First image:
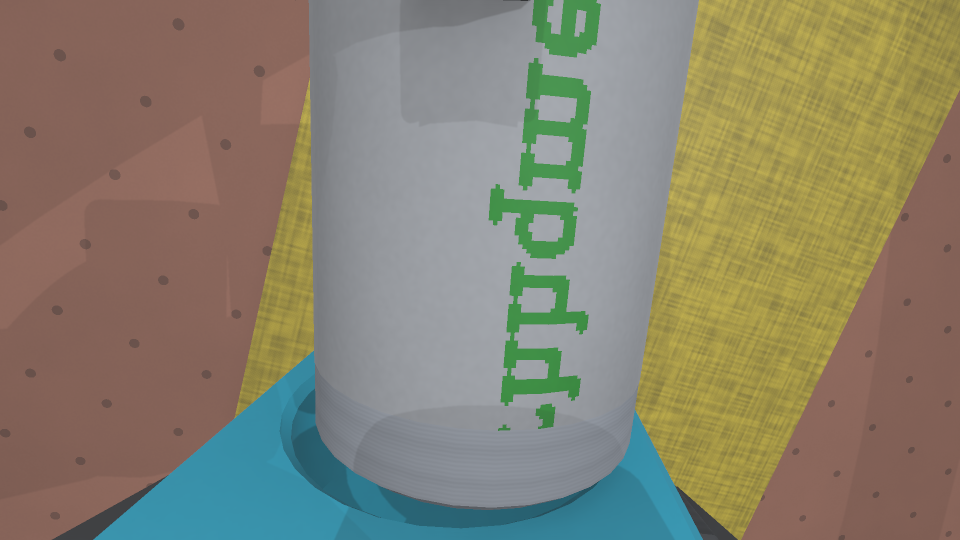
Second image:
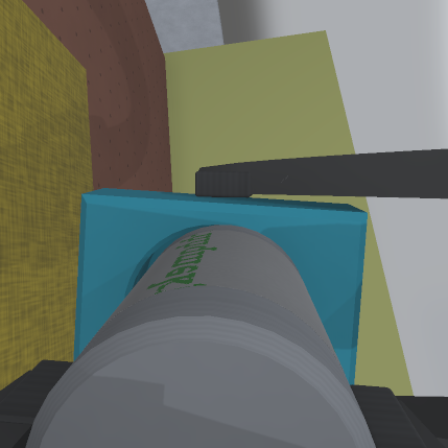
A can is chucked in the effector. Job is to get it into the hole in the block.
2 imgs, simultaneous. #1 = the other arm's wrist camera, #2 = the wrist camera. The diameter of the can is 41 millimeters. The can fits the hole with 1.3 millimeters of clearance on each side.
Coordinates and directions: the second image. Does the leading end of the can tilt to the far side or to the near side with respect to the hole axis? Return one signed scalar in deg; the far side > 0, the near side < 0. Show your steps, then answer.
If it were straight, the can would be seen about 19° from end-on
It's seen about 19° from end-on
Its tail end leans 19 - 19 = 0°
Final answer: 0
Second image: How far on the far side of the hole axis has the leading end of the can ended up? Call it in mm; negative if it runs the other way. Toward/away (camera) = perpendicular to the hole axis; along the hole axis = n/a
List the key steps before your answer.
The second image: leading end at (224, 303), hole at (212, 314)
The first image: leading end at (472, 411), hole at (452, 401)
Let g be the gap along the axis, d the offset away from the second image's camera, and s the offset to the right in the second image
s ≈ 2.7 mm
In the second image it looks -3.0 mm out along the axis: 0.35 g + 0.94 d - 0.03 s = -3.0
In the first image it looks -1.1 mm out along the axis: 0.87 g + 0.08 d - 0.49 s = -1.1
Solving: g = 0.6 mm, d = -3.3 mm
Final answer: -3.3
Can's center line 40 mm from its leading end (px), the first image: (493, 106)
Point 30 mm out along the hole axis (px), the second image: (204, 371)
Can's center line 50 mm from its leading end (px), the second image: (208, 421)
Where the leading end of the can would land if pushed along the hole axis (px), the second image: (224, 302)
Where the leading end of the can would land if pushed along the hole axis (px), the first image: (472, 414)
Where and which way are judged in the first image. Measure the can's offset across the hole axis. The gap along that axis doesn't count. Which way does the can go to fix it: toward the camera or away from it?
Away from the camera, 3.1 mm.
